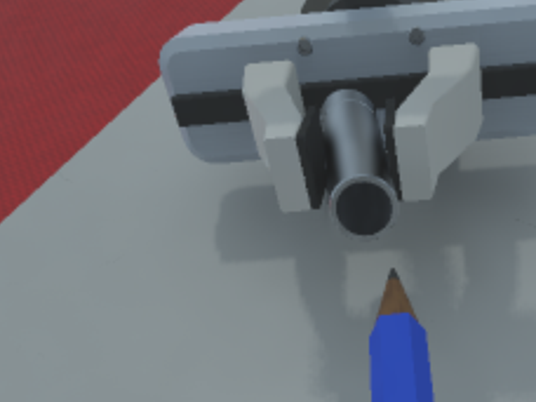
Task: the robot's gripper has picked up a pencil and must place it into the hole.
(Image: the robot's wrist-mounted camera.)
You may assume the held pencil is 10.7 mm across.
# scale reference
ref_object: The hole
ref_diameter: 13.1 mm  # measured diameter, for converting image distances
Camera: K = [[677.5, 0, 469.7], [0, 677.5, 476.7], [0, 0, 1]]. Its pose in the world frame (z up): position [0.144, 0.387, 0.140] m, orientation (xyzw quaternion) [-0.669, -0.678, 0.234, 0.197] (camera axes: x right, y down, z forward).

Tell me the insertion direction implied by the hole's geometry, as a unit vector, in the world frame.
[-0.97, -0.21, -0.09]
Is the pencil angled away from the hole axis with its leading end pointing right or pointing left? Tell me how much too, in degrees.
4° right
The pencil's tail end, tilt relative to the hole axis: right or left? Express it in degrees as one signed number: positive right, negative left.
-4
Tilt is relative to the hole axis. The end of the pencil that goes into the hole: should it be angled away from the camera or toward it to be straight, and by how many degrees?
Away from the camera, 3°
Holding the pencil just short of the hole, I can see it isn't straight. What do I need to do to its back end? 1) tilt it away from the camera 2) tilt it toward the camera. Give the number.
2
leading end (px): (392, 270)
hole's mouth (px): (364, 209)
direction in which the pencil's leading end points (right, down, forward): [-0.11, -0.78, 0.62]
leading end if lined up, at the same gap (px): (375, 272)
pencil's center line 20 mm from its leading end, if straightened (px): (404, 327)
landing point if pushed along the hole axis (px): (380, 207)
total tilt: 5°
